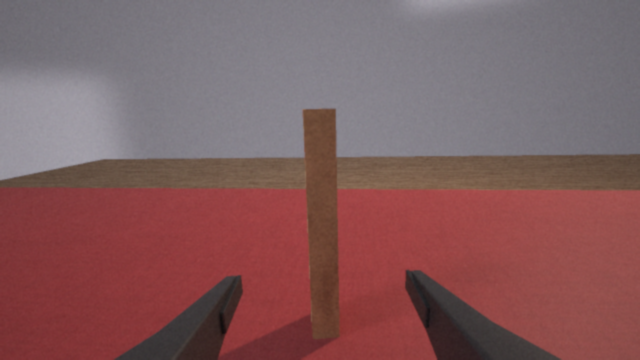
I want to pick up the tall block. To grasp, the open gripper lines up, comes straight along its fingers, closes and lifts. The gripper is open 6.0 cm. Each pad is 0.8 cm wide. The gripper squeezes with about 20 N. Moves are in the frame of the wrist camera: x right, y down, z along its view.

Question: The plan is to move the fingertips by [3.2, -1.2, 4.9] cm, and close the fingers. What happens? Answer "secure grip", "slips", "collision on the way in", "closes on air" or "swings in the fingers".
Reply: collision on the way in
